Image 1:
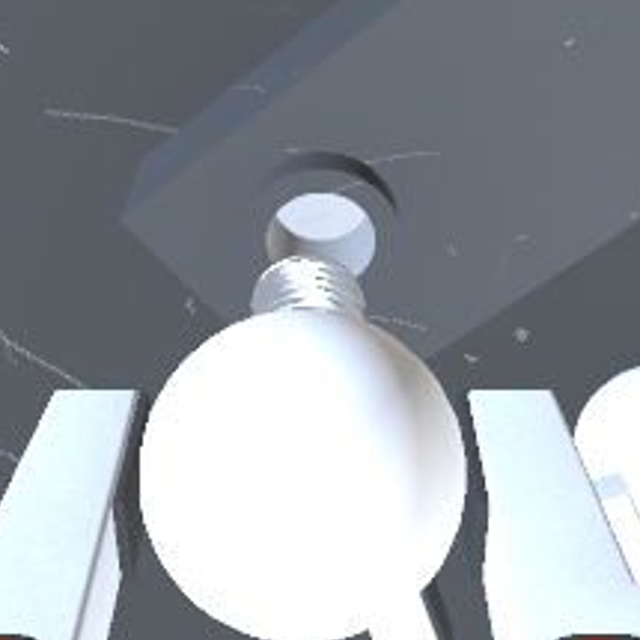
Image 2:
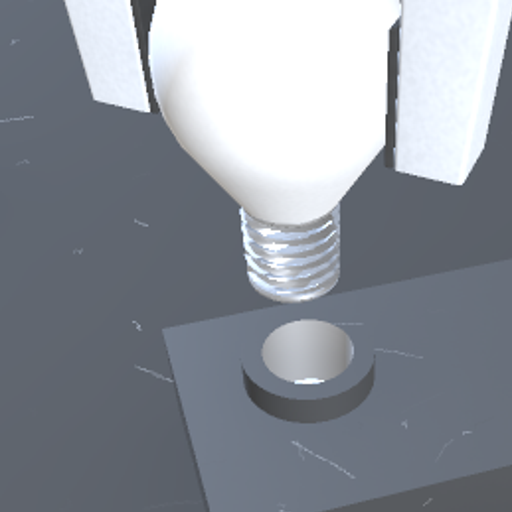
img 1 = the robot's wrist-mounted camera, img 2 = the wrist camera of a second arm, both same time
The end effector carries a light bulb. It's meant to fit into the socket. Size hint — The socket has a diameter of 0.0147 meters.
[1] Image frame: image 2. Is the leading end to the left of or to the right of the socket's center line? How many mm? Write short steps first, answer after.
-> Leading end at (294, 274), socket at (307, 350)
Gap along the axis ≈ 15.0 mm
Pushed straight in, it lands at (298, 348)
Its miss has a component of 9.2 px to the left
Scale that way ≈ 6.23 px/mm
Offset = 9.2 / 6.23 = 1.5 mm
So: 1.5 mm left

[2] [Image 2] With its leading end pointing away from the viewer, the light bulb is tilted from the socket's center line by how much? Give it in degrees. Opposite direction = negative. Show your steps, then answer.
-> Leading end at (294, 274)
30 mm back along its center line: (282, 80)
If it were straight, that would be at (282, 82)
The difference has a component of 1.5 px away from the viewer
At about 4.17 px/mm, that's 1.5 / 4.17 = 0.4 mm
Its rear end leans asin(0.4 / 30) = 1° that way, so its leading end points toward the viewer
So: -1

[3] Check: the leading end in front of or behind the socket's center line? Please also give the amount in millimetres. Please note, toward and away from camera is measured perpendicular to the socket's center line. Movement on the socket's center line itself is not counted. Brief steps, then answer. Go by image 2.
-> Image 2: leading end at (294, 274), socket at (307, 350)
Image 1: leading end at (307, 300), socket at (321, 241)
Let g be the gap along the axis, d the offset away from image 2's camera, and s the offset to the right in image 2
s ≈ -1.5 mm
In image 2 it looks 11.3 mm out along the axis: 0.72 g + 0.69 d = 11.3
In image 1 it looks 7.3 mm out along the axis: 0.48 g - 0.79 d - 0.39 s = 7.3
Solving: g = 15.1 mm, d = 0.7 mm
So: 0.7 mm behind

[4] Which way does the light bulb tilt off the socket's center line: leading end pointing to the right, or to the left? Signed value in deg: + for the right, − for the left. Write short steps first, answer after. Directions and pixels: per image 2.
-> Leading end at (294, 274)
30 mm back along its center line: (282, 80)
If it were straight, that would be at (282, 82)
The difference has a component of 0.4 px to the right
At about 8.13 px/mm, that's 0.4 / 8.13 = 0.0 mm
Its rear end leans asin(0.0 / 30) = 0° that way
So: 0

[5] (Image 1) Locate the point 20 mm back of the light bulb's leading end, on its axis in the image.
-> (305, 396)

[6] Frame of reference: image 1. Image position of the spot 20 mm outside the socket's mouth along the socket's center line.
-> (320, 321)

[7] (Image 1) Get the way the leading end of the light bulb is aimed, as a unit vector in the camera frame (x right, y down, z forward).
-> [0.00, -0.47, 0.88]

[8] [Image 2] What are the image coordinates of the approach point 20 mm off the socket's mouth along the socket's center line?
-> (302, 249)

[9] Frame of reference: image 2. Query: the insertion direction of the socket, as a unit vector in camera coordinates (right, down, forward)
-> [-0.01, 0.63, 0.78]

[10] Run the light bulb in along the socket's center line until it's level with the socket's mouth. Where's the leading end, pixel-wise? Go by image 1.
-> (309, 242)
